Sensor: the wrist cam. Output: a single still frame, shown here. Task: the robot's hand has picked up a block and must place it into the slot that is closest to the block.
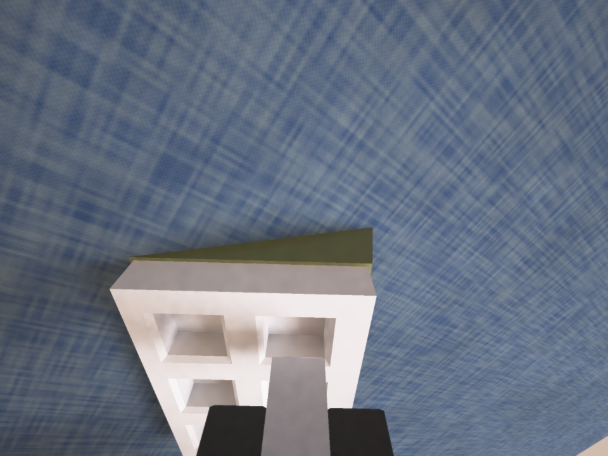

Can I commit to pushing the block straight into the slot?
Yes. It's lined up and straight, so slide it straight in.
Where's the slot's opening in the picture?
(295, 343)
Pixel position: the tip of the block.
(298, 370)
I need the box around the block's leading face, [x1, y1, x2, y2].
[276, 356, 320, 382]
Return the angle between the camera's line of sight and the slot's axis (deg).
53
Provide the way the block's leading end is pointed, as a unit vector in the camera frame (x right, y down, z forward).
[0.01, -0.52, 0.85]
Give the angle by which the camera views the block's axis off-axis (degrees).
58
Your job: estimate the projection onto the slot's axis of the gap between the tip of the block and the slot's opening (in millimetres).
8.3
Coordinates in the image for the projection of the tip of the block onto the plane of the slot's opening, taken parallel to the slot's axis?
(298, 344)
